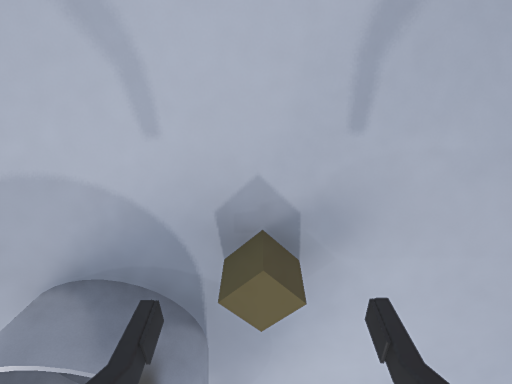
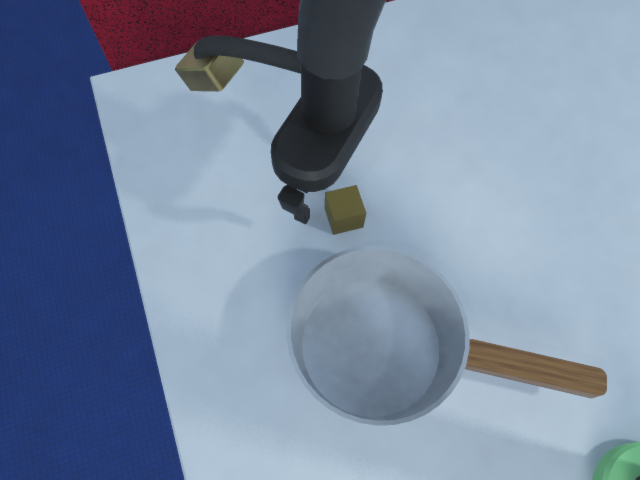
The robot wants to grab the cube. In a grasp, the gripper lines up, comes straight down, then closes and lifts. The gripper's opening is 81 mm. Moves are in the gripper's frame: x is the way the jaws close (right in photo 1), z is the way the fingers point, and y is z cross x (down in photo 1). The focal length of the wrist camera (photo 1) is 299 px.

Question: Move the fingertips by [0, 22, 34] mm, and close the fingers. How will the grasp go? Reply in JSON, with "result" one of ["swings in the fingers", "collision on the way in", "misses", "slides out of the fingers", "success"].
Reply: {"result": "success"}

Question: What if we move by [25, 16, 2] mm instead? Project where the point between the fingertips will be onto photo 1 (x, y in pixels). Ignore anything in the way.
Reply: [323, 329]

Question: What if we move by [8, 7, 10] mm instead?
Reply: [282, 302]
